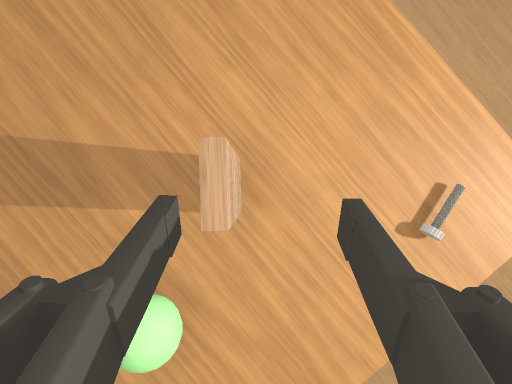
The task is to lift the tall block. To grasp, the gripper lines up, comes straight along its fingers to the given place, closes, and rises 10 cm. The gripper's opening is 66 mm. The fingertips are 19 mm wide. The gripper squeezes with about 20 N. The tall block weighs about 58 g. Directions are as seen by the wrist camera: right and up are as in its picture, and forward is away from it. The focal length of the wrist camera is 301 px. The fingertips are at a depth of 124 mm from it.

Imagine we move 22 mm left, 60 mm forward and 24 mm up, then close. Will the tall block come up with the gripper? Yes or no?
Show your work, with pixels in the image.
Open fingertips: (167, 168) and (275, 170)
Their height above the table: 107 mm
Way in: clear.
The fingers overlap it by 23 mm from their tips.
Width at the pads: 15 mm
Once gripped, the pads press on it head-on.
Weight: about 58 g
Center of mass: (225, 185)
The pads can hold that.
Answer: Yes

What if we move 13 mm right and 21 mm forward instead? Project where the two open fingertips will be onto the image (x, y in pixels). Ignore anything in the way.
(217, 212) and (353, 214)

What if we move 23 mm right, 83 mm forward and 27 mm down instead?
(244, 244) and (340, 246)
